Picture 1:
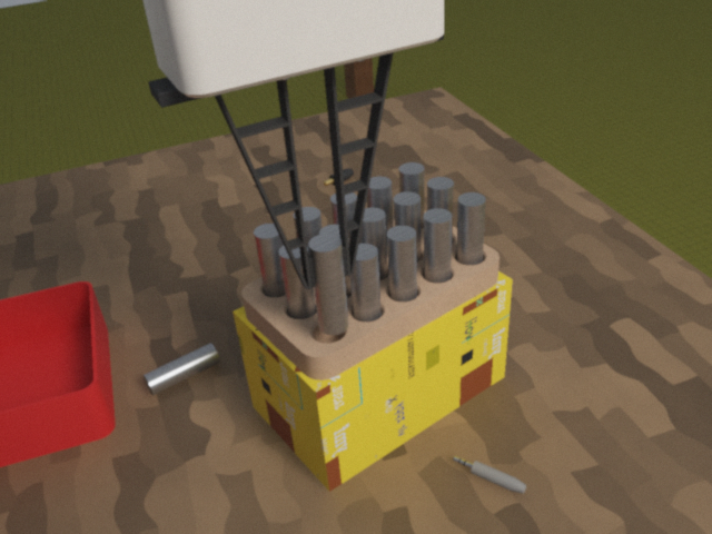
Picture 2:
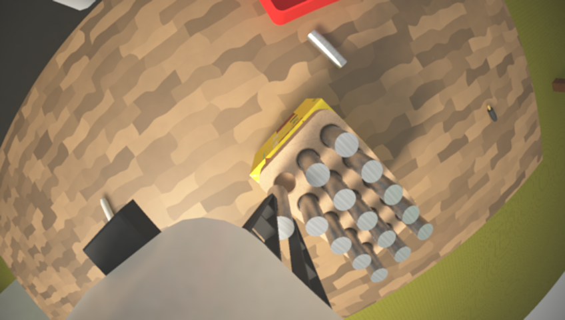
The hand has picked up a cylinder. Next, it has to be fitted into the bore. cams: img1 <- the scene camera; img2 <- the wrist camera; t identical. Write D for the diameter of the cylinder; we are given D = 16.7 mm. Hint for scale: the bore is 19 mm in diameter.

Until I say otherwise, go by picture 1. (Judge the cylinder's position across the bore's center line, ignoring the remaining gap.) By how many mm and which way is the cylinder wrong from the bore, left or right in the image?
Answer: 3 mm right

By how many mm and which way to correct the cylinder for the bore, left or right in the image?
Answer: 3 mm left

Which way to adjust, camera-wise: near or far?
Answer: Far.
